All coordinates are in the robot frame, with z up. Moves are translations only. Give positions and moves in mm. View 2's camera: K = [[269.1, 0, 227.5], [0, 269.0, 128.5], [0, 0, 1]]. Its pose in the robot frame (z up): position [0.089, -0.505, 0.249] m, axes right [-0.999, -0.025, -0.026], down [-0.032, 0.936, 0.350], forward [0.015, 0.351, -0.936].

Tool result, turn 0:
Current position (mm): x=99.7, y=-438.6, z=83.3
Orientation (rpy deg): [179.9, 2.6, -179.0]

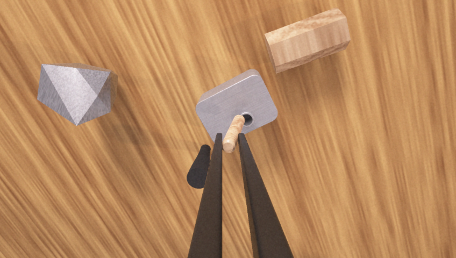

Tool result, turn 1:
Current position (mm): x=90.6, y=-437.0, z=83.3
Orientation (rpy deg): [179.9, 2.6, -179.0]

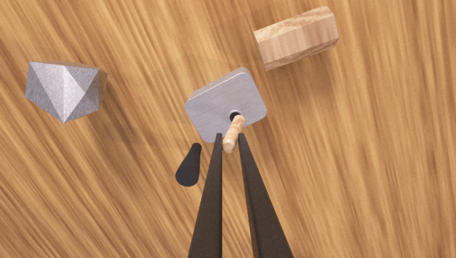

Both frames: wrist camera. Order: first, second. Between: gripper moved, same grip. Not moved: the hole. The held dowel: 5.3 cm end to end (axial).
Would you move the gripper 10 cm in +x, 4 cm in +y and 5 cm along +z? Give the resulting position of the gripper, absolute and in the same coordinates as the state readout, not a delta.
x=190.6, y=-397.0, z=133.3

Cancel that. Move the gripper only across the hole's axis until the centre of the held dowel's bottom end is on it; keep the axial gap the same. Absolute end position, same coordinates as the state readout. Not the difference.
x=93.6, y=-436.0, z=83.3

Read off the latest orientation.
[179.9, 2.6, -179.0]
